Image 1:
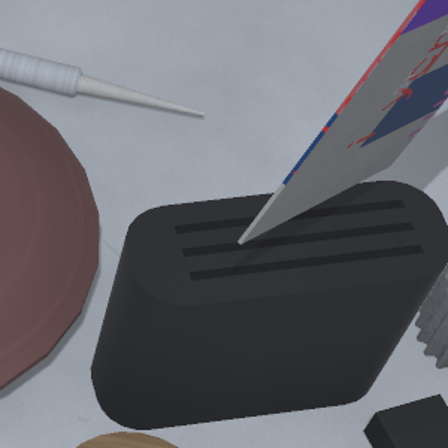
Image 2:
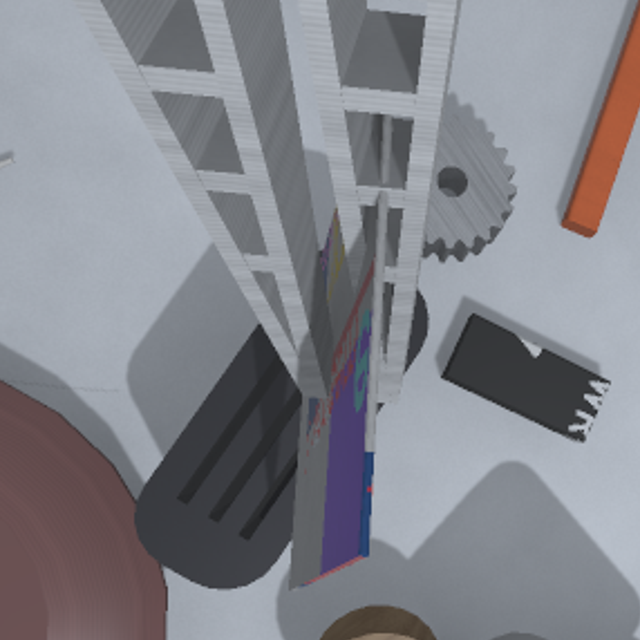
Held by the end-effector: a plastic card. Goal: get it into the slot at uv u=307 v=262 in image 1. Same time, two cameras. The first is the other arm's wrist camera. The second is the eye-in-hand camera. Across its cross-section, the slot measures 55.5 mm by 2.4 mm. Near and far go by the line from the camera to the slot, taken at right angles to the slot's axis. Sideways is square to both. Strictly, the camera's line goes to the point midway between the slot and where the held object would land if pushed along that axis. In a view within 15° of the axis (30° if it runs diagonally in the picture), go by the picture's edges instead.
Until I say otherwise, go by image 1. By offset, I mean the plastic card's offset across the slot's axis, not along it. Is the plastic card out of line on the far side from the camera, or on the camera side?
On the camera side, 2.1 mm.
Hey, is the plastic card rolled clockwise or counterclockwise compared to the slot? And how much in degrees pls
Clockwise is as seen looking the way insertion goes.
29° counterclockwise
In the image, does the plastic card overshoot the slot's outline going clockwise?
No.
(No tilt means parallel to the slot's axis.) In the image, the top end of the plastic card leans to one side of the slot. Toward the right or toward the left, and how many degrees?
Toward the right, 13°
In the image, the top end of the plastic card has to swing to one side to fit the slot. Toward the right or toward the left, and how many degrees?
Toward the left, 13°
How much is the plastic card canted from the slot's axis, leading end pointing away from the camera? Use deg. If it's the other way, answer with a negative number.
-9
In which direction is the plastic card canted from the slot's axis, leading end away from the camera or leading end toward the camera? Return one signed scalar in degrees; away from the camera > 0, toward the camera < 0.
-9
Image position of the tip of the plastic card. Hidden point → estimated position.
[316, 202]
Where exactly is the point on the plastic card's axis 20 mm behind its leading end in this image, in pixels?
[371, 135]
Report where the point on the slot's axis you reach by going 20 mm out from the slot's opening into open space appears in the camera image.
[334, 202]
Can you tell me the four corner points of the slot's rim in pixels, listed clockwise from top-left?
[188, 272], [420, 244], [424, 252], [191, 280]
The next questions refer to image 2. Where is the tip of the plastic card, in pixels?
[301, 443]
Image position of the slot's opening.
[320, 425]
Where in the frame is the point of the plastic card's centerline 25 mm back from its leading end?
[315, 412]
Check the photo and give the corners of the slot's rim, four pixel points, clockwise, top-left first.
[391, 311], [401, 318], [248, 541], [237, 534]
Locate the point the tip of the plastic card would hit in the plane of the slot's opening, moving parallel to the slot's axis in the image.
[308, 440]
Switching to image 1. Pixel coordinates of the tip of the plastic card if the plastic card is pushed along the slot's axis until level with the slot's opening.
[289, 263]
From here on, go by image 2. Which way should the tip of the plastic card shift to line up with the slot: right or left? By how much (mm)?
2.5 mm right
